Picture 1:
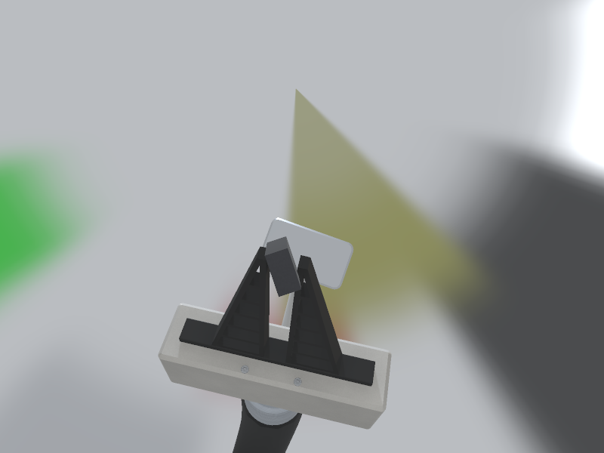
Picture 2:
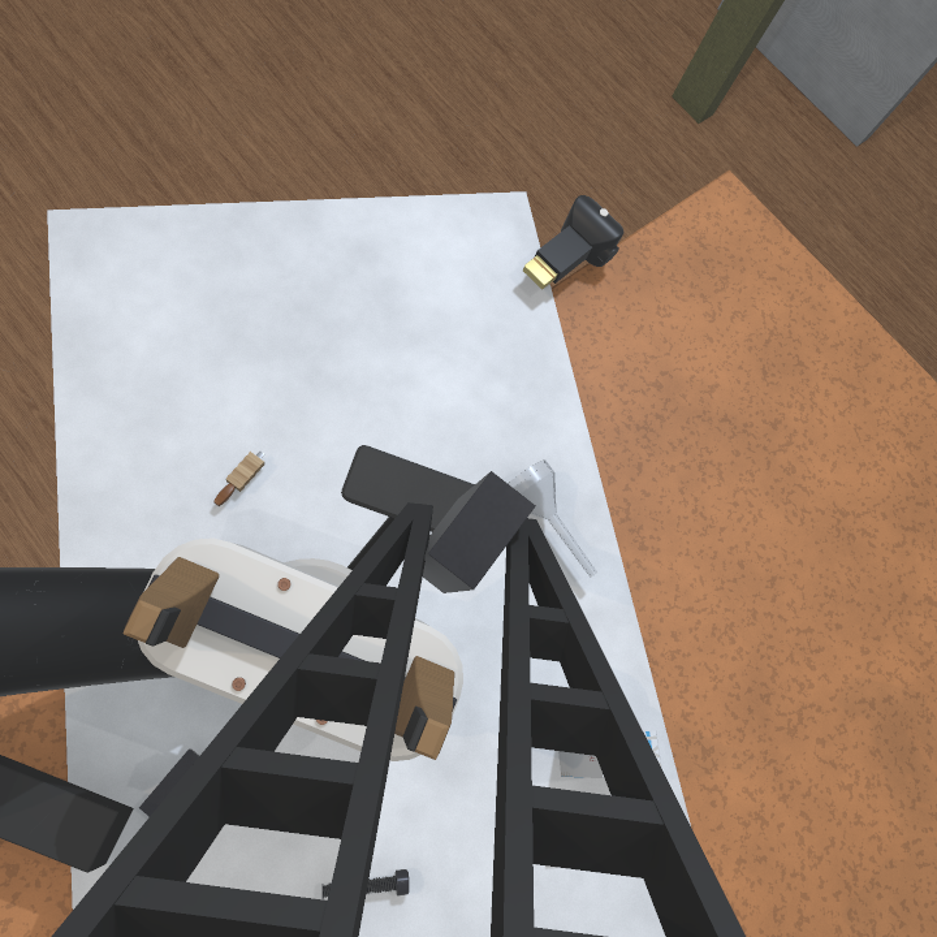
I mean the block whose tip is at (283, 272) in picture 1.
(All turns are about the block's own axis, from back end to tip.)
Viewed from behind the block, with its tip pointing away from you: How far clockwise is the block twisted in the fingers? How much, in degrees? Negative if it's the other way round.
+30

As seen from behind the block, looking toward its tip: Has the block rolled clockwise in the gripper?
yes

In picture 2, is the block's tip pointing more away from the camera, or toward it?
away
